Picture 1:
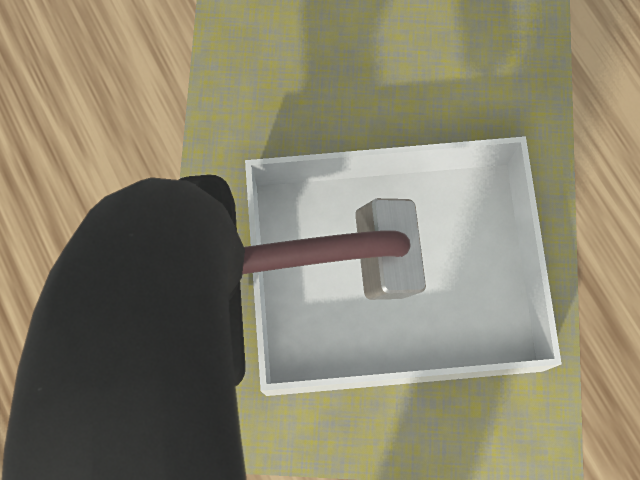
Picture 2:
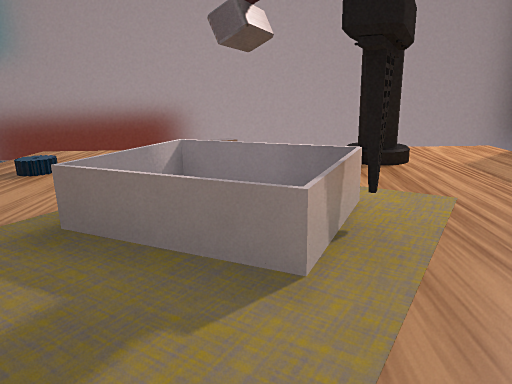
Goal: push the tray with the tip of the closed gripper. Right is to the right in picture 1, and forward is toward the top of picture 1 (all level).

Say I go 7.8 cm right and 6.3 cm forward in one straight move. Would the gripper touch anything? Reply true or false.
true
